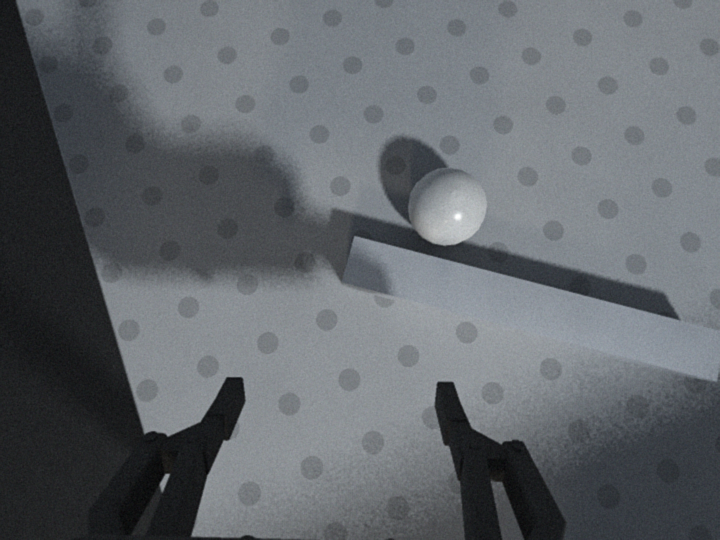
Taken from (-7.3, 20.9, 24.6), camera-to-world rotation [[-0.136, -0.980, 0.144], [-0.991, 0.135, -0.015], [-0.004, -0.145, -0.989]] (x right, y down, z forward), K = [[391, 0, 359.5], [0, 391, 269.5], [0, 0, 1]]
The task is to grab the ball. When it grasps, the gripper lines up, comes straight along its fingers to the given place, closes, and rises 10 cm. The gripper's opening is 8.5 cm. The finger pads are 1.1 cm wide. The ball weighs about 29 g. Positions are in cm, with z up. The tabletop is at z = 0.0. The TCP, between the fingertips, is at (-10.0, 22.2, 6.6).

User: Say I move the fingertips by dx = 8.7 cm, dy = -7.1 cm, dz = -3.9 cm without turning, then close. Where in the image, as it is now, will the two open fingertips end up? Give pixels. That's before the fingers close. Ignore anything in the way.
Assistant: (373, 207) and (520, 210)

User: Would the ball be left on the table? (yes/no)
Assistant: no

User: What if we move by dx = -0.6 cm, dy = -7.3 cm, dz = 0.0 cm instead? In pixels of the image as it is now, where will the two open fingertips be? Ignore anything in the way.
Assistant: (407, 379) and (598, 383)

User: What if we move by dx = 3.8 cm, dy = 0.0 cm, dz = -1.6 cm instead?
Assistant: (247, 306) and (416, 310)

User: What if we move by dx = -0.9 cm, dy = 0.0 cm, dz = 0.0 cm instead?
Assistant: (246, 409) and (438, 413)

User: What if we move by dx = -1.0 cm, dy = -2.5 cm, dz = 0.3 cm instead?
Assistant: (303, 405) and (497, 410)
